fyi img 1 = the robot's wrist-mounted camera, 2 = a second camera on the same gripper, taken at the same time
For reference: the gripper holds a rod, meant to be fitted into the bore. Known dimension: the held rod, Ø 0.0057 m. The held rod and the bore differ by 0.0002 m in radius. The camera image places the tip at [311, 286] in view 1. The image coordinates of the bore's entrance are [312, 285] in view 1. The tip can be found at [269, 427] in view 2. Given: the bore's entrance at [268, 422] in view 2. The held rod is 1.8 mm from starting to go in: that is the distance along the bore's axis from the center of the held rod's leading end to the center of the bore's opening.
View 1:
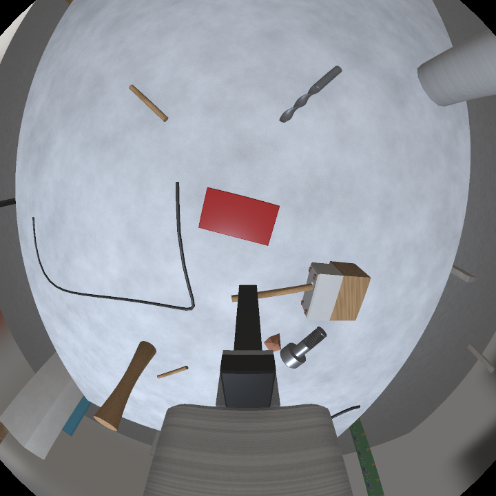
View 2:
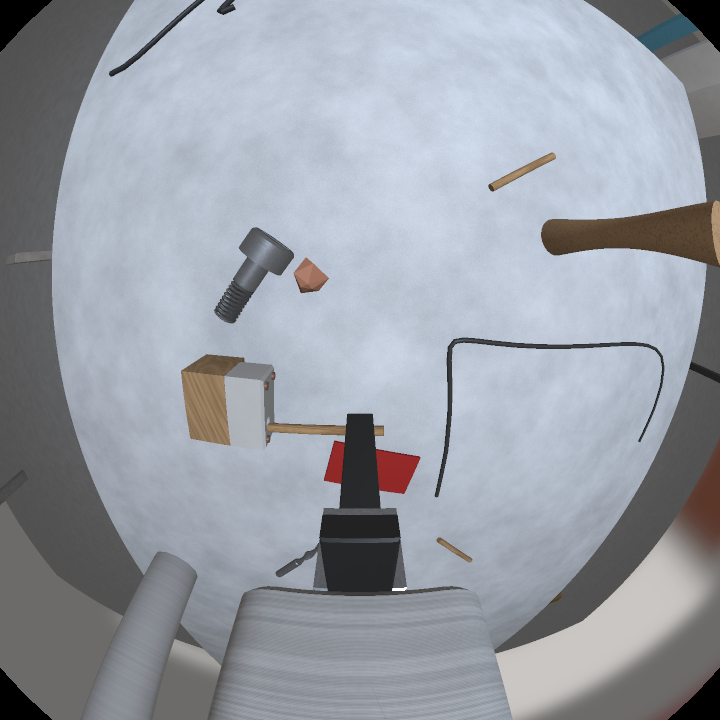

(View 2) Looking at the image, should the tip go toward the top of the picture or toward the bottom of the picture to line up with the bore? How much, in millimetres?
Up, 3 mm

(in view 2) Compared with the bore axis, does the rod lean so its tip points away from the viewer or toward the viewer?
Away

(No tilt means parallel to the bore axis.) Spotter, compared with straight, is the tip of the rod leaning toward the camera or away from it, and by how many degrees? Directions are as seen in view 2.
Away from the camera, 14°

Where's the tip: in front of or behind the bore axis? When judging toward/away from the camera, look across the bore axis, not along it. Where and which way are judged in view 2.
In front

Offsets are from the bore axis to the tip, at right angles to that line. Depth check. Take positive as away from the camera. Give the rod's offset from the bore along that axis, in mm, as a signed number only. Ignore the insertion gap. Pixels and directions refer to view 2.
-3

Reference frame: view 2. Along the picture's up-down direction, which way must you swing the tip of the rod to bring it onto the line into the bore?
Upward

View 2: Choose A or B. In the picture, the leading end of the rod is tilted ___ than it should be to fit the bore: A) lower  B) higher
A
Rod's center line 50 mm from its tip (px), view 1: [255, 295]
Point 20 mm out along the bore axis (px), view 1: [290, 283]
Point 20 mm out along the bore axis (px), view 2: [299, 425]
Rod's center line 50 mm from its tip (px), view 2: [349, 430]
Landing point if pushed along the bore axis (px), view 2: [266, 427]
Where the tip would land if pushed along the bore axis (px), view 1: [313, 286]

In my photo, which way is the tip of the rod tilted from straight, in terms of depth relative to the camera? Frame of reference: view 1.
Away from the camera

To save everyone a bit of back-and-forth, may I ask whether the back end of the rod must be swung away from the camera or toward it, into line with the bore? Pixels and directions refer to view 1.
Away

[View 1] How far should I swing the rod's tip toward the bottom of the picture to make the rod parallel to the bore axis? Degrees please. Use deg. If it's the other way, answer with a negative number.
13

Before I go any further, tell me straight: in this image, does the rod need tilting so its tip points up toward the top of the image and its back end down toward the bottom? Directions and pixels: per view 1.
No
